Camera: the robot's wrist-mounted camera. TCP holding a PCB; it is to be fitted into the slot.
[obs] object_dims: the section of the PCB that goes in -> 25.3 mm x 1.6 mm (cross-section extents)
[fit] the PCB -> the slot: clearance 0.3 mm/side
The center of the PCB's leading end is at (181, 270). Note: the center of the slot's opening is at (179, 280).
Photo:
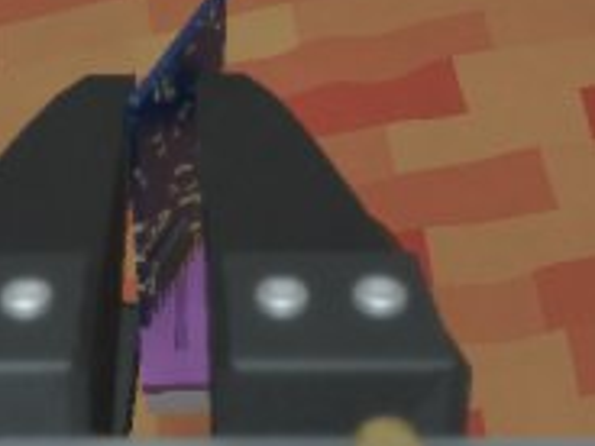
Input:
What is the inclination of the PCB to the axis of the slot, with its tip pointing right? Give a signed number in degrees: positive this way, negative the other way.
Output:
-2
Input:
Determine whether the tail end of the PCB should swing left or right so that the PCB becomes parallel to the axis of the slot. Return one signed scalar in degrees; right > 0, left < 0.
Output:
-2
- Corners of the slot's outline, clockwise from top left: (172, 215), (184, 215), (187, 349), (174, 349)
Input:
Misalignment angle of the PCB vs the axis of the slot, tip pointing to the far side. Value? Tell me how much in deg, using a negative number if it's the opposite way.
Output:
-12
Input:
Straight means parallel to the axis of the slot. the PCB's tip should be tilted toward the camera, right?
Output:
no
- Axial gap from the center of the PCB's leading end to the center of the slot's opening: 16.6 mm
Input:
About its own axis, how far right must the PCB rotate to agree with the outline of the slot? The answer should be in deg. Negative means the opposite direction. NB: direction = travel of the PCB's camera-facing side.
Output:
+30
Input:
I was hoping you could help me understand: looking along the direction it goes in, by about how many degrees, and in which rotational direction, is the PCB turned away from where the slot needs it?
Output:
30° clockwise
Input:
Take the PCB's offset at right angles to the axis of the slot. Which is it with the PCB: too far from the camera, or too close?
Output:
Too close to the camera, 3.9 mm.
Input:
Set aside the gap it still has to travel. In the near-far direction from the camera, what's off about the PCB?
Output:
It's too near the camera.
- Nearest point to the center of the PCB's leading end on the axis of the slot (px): (176, 249)
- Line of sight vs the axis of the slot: 19°
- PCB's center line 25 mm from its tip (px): (180, 185)
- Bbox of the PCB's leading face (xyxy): [140, 214, 219, 330]
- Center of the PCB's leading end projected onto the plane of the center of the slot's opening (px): (183, 300)
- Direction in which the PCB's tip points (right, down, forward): [0.03, 0.67, 0.74]
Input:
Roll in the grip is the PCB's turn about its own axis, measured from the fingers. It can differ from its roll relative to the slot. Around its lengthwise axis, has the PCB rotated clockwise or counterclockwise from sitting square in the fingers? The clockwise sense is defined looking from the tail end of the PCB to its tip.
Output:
Clockwise
